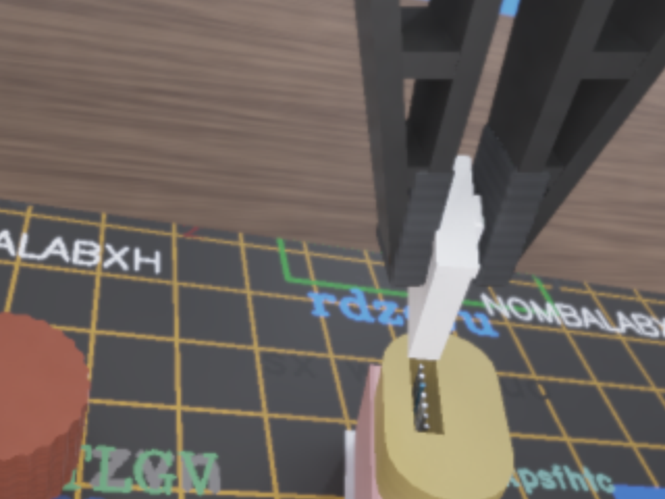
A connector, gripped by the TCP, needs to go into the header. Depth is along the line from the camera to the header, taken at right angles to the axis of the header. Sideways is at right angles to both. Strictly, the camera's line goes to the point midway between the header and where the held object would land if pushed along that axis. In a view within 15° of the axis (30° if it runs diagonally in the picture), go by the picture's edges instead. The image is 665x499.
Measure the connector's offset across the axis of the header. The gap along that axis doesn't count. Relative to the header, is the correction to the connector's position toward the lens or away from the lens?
Toward the lens
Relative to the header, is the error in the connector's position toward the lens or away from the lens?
Away from the lens
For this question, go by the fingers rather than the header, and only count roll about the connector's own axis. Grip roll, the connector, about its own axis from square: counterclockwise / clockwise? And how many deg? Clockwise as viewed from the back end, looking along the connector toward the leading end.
9° clockwise
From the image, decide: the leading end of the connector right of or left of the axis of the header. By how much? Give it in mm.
4.5 mm left
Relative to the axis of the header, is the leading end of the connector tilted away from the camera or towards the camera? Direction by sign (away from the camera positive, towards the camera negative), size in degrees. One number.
13
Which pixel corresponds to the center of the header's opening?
[425, 389]
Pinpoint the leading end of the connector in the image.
[422, 310]
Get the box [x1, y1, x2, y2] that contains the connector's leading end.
[407, 264, 438, 361]
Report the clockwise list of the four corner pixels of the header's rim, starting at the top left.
[408, 349], [435, 352], [444, 435], [414, 431]
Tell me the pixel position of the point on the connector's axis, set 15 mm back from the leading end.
[439, 257]
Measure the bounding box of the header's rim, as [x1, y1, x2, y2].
[408, 349, 444, 435]
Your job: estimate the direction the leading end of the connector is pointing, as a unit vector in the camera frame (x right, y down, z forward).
[0.07, 0.57, 0.82]
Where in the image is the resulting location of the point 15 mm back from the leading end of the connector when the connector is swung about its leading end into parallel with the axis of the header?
[441, 242]
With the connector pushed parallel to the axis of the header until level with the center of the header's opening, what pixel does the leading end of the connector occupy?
[403, 378]
